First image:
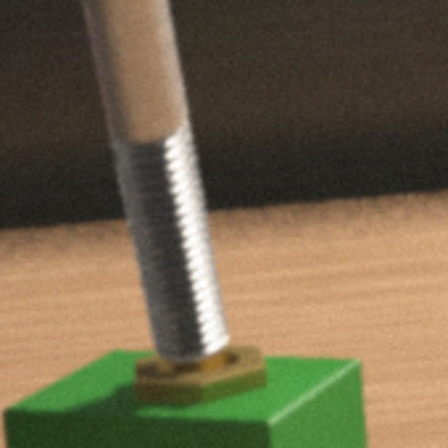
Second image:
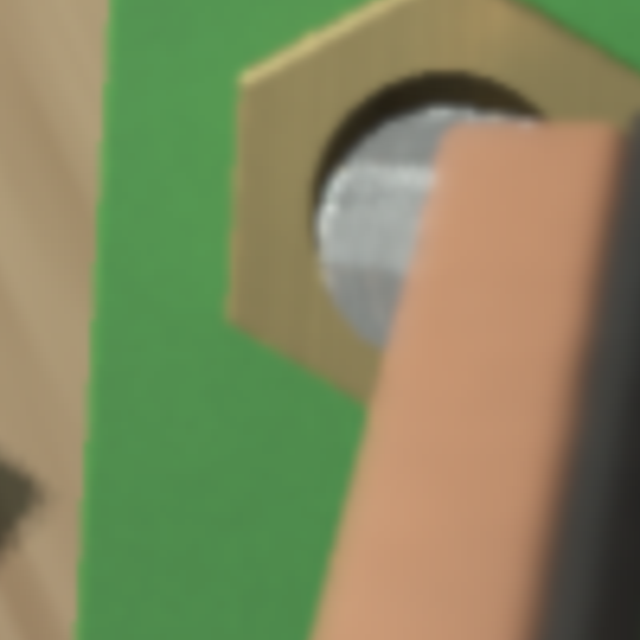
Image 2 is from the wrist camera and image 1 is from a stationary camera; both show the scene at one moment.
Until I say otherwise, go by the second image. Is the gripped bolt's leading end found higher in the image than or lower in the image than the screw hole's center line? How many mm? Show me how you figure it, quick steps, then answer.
Tip at (437, 234), screw hole at (442, 203)
Gap along the axis ≈ 3.0 mm
Pushed straight in, it lands at (440, 224)
Its miss has a component of 21.5 px down in the image
Scale that way ≈ 20.88 px/mm
Offset = 21.5 / 20.88 = 1.0 mm
Answer: 1.0 mm lower

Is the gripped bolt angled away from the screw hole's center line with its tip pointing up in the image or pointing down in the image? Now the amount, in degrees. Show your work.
Tip at (437, 234)
10 mm back along its center line: (494, 250)
If it were straight, that would be at (424, 267)
The difference has a component of 14.6 px up in the image
At about 22.48 px/mm, that's 14.6 / 22.48 = 0.6 mm
Its back end leans asin(0.6 / 10) = 3° that way, so its tip points down in the image
Answer: 3° down
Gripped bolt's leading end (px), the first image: (191, 343)
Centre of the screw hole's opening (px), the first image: (198, 361)
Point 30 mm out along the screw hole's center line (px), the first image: (182, 174)
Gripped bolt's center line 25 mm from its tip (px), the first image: (164, 205)
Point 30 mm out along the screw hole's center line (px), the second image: (402, 308)
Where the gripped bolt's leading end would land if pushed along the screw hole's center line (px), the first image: (193, 361)

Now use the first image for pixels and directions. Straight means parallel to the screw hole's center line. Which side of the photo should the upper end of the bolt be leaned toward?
The right.

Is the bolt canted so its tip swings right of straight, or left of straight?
Right
